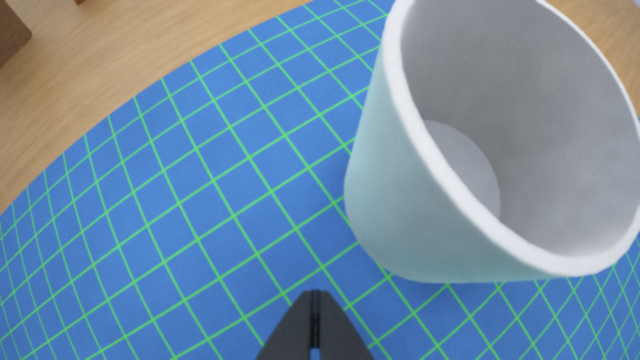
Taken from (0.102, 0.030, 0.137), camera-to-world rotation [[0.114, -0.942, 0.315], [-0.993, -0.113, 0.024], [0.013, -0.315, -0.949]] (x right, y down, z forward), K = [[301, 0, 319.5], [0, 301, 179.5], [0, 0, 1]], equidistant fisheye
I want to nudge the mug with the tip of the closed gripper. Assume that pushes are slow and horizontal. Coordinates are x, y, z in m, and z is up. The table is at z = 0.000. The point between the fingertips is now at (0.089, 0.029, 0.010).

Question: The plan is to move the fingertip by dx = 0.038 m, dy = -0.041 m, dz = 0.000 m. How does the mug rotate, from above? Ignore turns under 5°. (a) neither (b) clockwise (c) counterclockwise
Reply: a
